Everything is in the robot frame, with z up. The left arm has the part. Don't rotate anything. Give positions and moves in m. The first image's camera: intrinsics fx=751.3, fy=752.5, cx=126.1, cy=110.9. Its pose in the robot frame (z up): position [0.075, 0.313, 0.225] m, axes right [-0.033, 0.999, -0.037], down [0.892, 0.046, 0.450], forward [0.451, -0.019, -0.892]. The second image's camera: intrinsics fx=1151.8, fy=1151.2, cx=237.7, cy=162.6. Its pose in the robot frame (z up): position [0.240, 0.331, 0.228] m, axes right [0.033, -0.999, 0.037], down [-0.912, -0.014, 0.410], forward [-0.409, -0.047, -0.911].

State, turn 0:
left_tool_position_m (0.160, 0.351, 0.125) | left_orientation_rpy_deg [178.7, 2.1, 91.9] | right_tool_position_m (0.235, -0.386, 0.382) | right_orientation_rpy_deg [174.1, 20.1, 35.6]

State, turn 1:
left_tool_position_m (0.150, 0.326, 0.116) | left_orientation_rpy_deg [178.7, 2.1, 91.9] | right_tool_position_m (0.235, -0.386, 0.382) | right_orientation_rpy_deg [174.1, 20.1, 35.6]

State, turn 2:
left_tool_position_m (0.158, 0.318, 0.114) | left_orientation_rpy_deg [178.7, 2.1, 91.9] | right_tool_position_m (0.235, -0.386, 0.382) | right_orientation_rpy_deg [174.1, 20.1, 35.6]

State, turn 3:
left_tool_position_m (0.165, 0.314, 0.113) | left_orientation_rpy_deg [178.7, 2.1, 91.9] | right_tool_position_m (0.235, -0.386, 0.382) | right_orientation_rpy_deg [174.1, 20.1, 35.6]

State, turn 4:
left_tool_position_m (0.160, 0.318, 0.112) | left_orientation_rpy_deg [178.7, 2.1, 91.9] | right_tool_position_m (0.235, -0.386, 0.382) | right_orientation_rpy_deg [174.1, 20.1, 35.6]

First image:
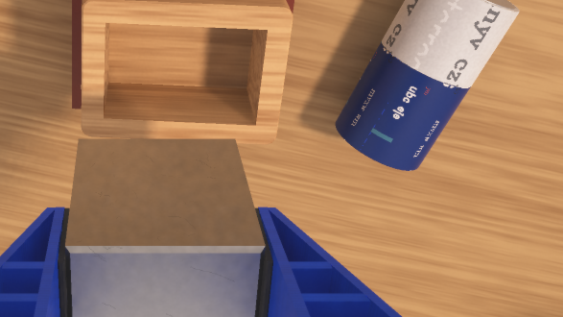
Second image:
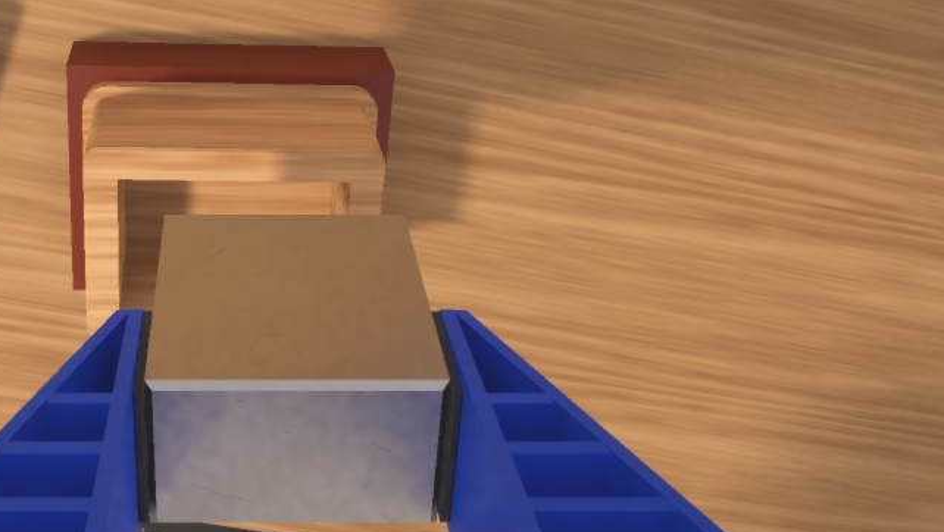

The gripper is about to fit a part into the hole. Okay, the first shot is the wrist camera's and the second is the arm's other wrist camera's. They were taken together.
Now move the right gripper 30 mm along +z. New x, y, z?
(0.235, -0.386, 0.412)
